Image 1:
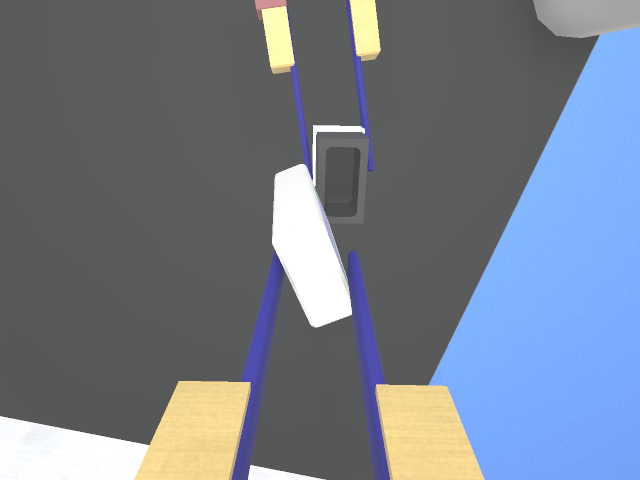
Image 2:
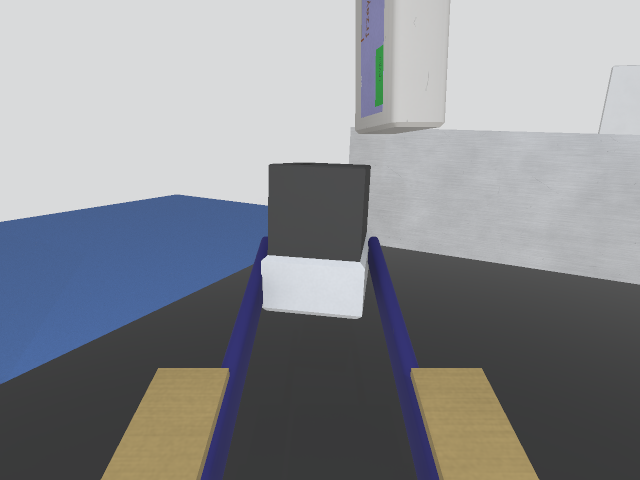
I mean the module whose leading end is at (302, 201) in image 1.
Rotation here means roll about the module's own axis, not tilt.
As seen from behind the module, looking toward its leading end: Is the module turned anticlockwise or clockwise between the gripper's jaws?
Anticlockwise
